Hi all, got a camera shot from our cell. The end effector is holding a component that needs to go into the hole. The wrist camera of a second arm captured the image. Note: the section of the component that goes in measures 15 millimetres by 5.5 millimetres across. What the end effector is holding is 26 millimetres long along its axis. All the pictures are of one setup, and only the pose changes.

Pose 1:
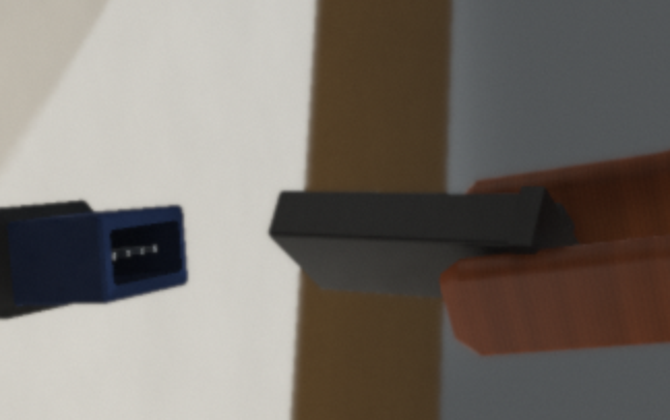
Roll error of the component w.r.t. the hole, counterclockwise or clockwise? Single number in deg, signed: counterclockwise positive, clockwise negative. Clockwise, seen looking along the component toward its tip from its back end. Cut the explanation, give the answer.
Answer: -30
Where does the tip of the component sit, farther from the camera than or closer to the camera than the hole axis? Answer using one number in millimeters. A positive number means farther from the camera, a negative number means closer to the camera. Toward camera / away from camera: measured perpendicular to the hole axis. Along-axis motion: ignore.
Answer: 14
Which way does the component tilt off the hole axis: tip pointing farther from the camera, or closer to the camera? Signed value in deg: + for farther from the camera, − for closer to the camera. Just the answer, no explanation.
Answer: 5
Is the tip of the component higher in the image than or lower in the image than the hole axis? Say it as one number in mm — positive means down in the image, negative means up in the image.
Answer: 0
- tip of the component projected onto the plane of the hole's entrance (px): [205, 246]
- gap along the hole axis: 11 mm

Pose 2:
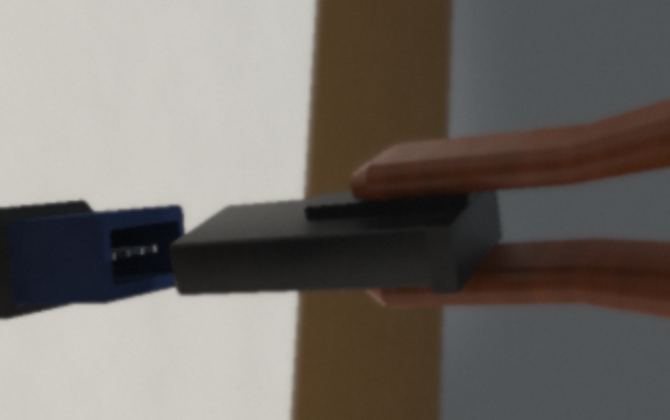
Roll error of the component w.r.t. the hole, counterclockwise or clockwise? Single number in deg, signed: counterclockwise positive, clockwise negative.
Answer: 12
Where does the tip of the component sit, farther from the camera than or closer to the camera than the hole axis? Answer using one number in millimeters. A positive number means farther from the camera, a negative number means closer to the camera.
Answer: -2
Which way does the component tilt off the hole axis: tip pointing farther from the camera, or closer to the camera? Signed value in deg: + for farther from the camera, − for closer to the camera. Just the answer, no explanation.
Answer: -1
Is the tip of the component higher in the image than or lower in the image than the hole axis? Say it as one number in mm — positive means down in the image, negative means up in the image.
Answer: 0
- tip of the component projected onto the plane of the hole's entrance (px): [140, 252]
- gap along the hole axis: 7 mm

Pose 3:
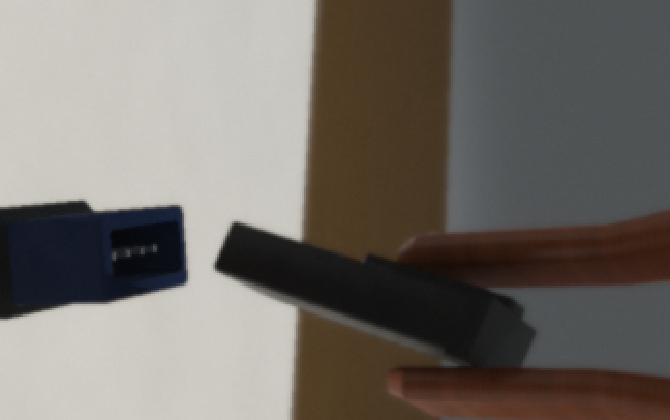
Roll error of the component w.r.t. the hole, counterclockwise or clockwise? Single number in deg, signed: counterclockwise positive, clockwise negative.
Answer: -18
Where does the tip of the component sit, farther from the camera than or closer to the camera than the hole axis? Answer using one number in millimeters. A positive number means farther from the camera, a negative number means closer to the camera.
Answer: 5
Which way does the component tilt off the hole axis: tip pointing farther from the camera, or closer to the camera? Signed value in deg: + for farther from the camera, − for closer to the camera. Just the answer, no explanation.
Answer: 4
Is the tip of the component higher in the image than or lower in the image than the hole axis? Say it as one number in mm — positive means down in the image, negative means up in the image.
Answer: 1
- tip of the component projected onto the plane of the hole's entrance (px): [168, 264]
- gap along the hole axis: 10 mm

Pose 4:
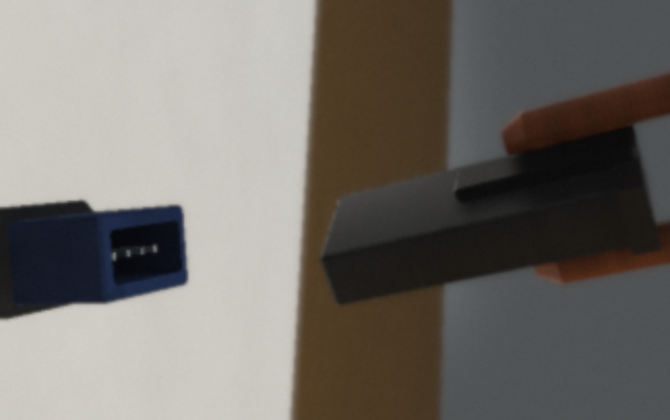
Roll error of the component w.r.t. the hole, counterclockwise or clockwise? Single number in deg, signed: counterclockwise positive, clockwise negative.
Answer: 22
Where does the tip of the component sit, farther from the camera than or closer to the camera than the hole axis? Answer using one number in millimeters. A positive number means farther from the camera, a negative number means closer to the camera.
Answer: 2
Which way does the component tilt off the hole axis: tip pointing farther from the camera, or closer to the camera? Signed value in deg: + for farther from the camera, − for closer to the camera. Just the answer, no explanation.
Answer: -7
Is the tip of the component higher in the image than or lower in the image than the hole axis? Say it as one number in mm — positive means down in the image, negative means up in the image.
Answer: 1
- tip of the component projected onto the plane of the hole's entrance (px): [156, 258]
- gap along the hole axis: 20 mm

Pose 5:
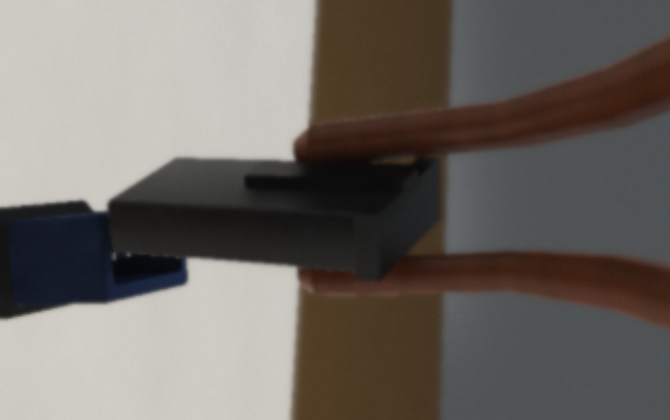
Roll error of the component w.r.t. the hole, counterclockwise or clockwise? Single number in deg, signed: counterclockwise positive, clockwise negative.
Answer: 15
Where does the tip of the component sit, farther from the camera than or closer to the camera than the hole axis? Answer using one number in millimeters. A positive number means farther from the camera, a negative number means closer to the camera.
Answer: -6
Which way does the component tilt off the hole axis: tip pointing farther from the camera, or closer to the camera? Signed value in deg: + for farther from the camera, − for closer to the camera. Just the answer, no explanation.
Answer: 0
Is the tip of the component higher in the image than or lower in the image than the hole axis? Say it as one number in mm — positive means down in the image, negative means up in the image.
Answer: -5
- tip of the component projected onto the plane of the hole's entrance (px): [115, 205]
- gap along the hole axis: 3 mm

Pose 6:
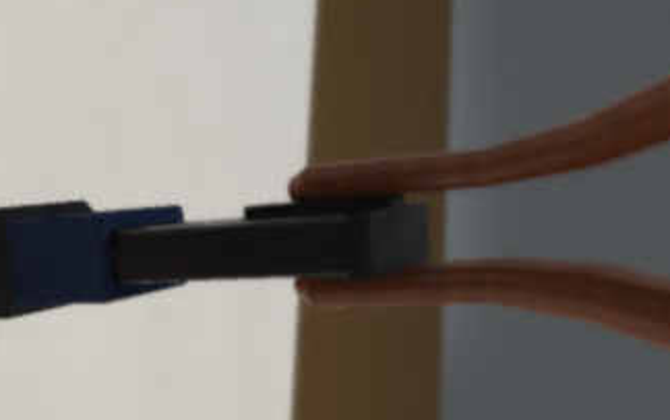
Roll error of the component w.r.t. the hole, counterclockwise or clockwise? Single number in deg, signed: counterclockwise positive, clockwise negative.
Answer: 0
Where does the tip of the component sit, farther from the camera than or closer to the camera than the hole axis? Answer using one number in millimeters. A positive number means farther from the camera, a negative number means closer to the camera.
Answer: 0
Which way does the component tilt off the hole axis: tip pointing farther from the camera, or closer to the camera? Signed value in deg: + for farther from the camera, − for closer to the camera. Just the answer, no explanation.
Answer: 0
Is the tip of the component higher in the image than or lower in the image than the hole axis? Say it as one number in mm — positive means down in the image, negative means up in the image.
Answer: 0
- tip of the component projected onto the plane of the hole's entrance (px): [147, 252]
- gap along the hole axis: 0 mm

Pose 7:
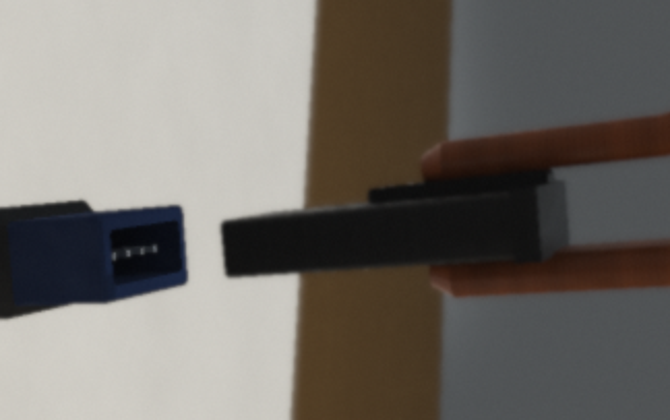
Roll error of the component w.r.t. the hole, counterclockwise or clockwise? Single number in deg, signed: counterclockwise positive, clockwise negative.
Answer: 0
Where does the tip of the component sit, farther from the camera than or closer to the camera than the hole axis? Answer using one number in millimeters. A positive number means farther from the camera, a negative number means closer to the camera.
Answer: -5
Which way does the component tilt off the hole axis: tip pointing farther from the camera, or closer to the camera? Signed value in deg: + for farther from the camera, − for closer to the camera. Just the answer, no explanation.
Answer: -5
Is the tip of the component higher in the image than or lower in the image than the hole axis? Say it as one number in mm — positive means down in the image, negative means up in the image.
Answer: 0
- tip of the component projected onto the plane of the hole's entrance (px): [123, 250]
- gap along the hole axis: 14 mm

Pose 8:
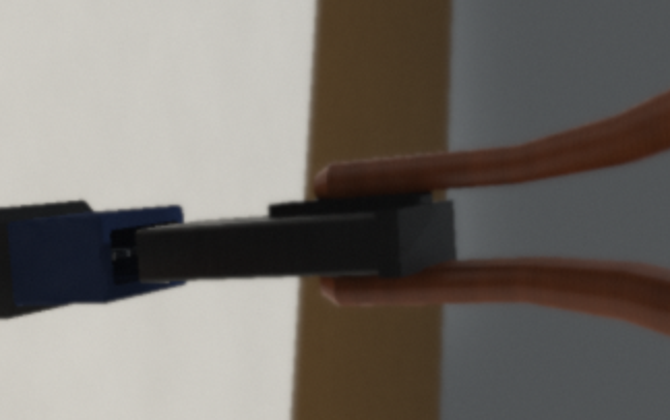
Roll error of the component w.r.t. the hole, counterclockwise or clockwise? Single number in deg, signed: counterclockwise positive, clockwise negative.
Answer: 0
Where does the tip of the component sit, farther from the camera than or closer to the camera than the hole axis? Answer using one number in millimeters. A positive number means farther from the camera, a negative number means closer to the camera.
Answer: 0
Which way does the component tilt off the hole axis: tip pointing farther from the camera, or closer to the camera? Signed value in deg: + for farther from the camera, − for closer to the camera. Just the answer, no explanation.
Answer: 0
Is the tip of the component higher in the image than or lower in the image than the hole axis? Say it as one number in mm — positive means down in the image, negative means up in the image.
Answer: 0
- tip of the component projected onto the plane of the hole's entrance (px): [147, 251]
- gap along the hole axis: 3 mm
